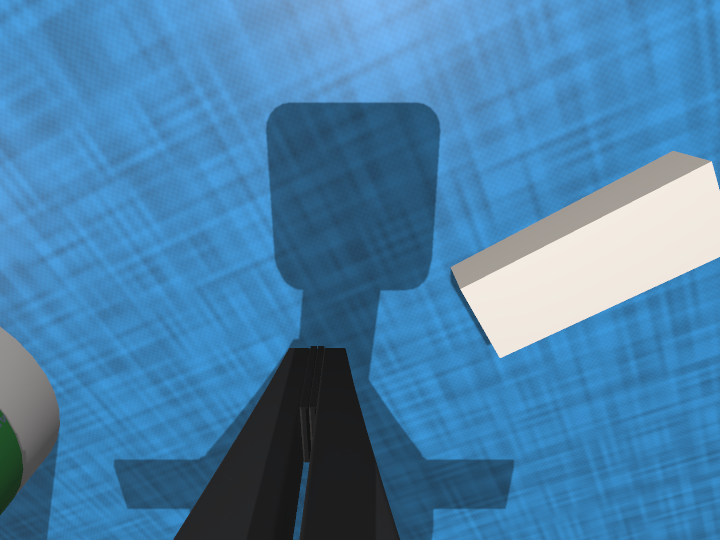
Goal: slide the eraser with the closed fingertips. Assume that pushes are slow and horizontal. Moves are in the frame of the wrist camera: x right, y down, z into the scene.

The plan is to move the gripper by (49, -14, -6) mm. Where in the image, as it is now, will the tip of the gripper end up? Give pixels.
(531, 315)

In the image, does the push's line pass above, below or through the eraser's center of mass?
Below it

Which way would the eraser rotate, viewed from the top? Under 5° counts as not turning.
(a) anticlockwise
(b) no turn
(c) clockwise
a

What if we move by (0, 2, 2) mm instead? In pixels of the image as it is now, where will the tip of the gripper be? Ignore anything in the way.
(319, 376)

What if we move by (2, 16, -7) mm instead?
(324, 445)
